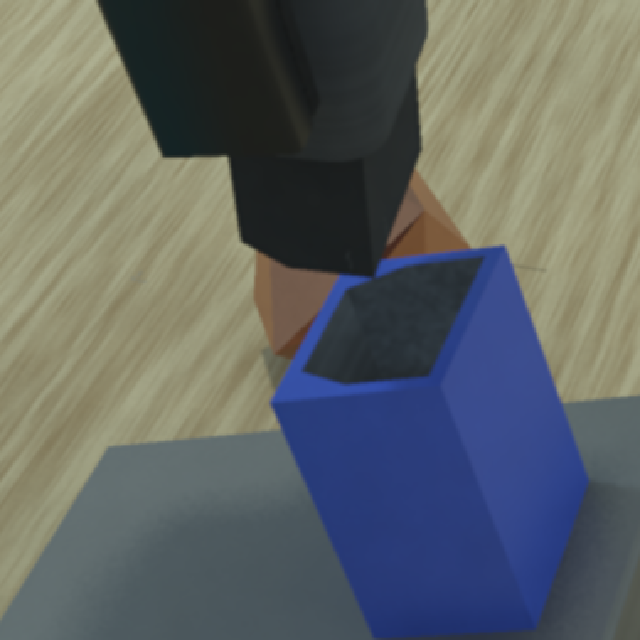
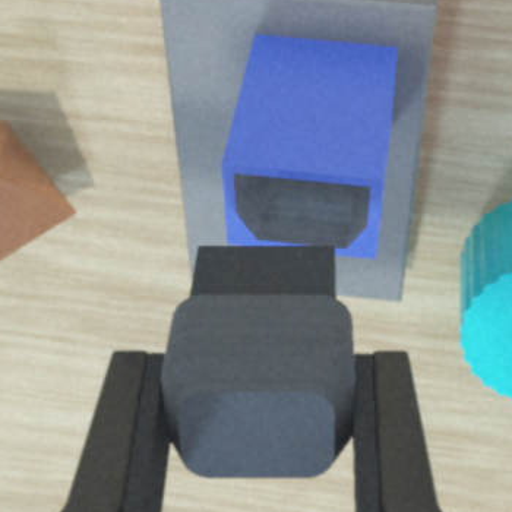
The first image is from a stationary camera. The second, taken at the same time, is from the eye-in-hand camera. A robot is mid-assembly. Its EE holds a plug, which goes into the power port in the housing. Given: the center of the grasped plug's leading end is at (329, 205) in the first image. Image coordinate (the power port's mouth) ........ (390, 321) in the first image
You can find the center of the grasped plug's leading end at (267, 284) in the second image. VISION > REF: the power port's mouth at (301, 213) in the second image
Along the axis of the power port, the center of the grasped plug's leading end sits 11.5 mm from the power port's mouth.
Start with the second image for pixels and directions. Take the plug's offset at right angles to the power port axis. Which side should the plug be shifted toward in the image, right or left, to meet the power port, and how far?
Right, 3 mm

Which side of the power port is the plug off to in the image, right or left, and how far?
Left, 3 mm

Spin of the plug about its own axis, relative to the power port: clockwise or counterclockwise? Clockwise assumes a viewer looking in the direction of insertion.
Counterclockwise

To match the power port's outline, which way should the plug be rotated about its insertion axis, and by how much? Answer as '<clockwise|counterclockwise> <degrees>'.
clockwise 2

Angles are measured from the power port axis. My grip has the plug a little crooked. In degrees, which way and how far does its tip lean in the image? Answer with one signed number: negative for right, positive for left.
4°

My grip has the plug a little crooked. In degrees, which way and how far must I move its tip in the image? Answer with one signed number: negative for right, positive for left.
-4°

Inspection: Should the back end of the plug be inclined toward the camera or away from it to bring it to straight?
The back end should be inclined 18° away from the camera.

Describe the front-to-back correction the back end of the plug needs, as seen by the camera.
Leaning away from the camera

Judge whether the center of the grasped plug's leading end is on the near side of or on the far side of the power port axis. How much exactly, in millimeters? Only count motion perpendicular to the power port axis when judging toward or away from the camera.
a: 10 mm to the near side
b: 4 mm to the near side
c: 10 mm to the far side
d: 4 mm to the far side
d

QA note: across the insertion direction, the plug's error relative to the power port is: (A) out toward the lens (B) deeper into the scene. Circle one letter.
B
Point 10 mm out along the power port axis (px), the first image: (355, 234)
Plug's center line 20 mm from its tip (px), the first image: (310, 31)
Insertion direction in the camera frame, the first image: [0.29, 0.79, 0.53]
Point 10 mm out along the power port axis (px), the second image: (292, 264)
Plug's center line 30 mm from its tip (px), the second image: (257, 423)
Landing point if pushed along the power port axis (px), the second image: (279, 226)
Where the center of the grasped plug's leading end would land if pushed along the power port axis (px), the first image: (369, 305)

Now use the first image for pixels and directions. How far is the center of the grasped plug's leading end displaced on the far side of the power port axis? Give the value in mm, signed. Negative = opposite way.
5

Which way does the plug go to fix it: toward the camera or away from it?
Toward the camera, 5 mm.
